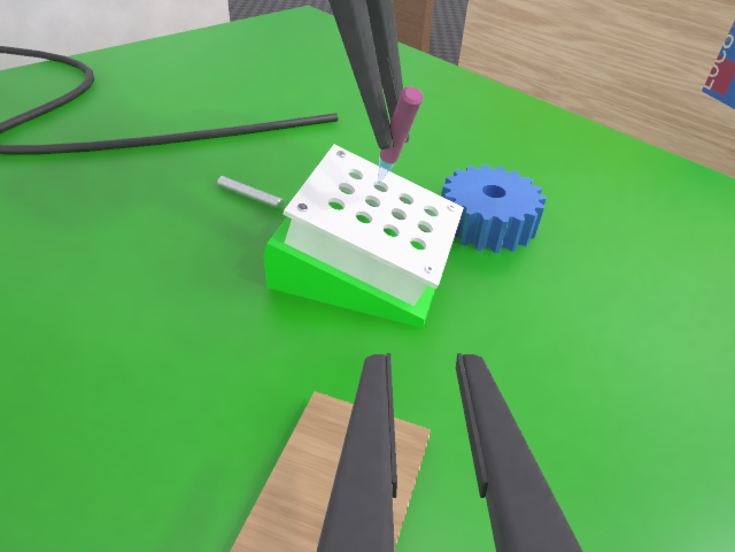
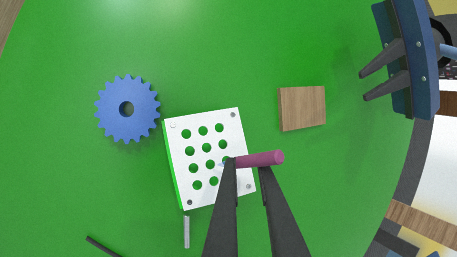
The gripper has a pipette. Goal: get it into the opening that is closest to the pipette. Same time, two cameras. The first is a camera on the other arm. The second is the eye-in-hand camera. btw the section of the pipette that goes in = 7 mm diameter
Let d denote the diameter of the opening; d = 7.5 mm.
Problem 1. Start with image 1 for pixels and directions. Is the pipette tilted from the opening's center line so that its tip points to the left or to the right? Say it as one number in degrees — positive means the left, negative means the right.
-1

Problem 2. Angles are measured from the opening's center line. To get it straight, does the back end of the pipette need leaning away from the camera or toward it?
Away from the camera

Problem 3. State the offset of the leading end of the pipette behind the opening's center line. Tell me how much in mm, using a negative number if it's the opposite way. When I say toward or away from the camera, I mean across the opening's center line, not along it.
-2.7

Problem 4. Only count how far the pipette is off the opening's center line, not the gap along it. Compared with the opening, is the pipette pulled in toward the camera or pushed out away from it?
Pulled in
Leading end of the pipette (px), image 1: (378, 182)
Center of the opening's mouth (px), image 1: (372, 201)
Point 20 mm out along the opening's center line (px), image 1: (388, 164)
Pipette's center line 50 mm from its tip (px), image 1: (410, 100)
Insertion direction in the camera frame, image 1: [-0.32, 0.65, 0.69]
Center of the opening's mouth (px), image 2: (210, 164)
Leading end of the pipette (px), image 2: (218, 164)
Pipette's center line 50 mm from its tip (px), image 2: (275, 157)
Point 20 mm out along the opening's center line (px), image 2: (216, 164)
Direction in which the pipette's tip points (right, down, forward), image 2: [-0.58, 0.21, 0.79]
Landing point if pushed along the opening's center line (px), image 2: (214, 164)
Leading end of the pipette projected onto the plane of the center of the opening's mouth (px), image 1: (369, 203)

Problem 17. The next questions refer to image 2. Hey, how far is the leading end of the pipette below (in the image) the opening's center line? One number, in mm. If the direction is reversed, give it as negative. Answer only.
0.1
